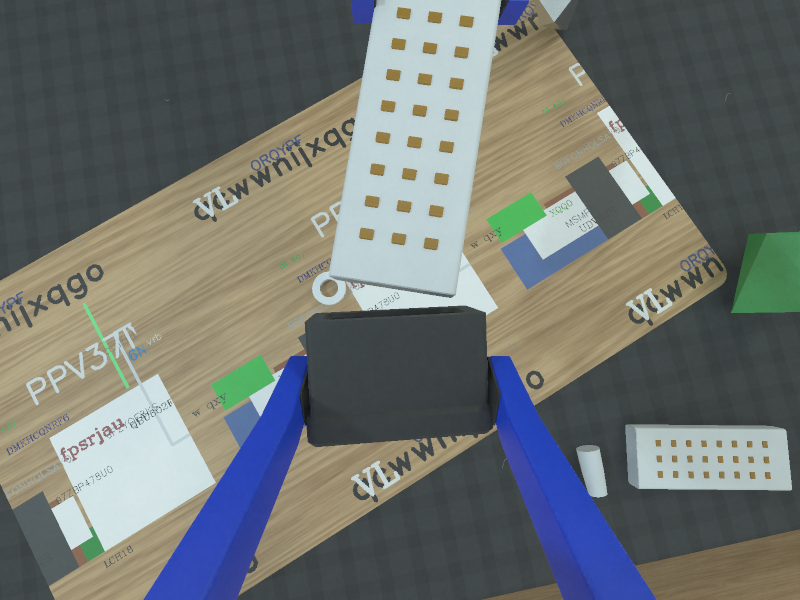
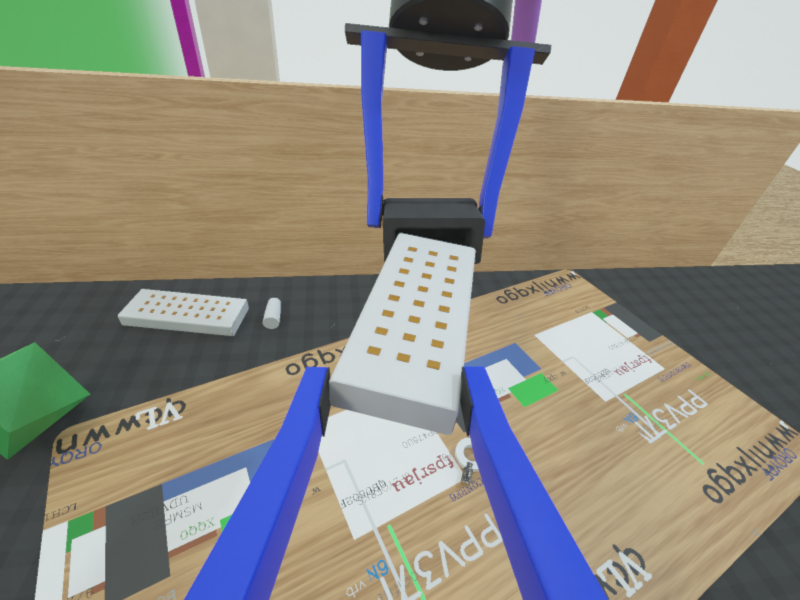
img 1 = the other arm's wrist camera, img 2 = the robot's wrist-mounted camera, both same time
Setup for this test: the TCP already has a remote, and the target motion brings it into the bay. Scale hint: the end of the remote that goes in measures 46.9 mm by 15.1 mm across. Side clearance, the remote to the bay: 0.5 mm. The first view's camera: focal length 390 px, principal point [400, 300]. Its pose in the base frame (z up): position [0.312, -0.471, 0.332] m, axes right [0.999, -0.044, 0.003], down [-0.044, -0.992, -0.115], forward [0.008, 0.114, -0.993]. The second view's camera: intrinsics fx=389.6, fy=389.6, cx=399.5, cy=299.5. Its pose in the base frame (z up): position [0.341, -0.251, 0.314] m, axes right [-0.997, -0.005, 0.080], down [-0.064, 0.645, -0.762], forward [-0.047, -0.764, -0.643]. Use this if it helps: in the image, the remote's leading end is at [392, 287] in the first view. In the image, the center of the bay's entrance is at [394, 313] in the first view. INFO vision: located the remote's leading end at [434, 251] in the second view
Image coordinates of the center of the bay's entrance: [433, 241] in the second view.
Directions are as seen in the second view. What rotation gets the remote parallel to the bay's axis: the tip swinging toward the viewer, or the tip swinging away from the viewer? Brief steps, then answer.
Tip at [434, 251]
50 mm back along its center line: [421, 298]
If it were straight, that would be at [443, 289]
The difference has a component of 4.6 px away from the viewer
At about 1.77 px/mm, that's 4.6 / 1.77 = 2.6 mm
Its back end leans asin(2.6 / 50) = 3° that way, so its tip points toward the viewer
Answer: Away
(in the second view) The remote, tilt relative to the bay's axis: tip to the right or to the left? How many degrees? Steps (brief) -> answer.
Tip at [434, 251]
50 mm back along its center line: [421, 298]
If it were straight, that would be at [443, 289]
The difference has a component of 23.6 px to the left
At about 2.03 px/mm, that's 23.6 / 2.03 = 11.6 mm
Its back end leans asin(11.6 / 50) = 13° that way, so its tip points to the right
Answer: 13° right
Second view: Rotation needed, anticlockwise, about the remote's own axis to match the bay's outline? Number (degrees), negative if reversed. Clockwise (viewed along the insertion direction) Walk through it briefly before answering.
Across its tip, its midline runs from [397, 243] to [472, 259]
Matched to the bay, that would run from [397, 247] to [473, 254]
So it's rolled about 7° clockwise
Answer: 7
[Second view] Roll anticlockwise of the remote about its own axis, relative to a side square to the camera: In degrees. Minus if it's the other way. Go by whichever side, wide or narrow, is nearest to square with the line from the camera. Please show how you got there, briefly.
Across its tip, its midline runs from [397, 243] to [472, 259]
Square to the camera, that would run from [398, 241] to [471, 261]
So it's rolled about 4° anticlockwise
Answer: 4
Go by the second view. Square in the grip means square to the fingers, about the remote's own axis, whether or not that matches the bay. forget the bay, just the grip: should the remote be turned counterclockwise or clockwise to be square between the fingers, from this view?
counterclockwise
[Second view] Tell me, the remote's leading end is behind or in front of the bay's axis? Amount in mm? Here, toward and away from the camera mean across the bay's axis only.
2.5 mm behind
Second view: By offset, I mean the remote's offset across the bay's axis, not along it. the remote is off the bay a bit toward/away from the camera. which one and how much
away, 2.5 mm
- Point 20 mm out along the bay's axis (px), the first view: [391, 259]
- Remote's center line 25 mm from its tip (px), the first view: [402, 222]
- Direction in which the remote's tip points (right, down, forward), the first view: [-0.16, 0.99, -0.05]
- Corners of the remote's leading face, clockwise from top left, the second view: [398, 233], [475, 248], [469, 269], [396, 253]
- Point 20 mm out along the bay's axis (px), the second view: [436, 254]
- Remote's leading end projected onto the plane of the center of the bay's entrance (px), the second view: [433, 245]
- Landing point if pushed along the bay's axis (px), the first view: [393, 312]
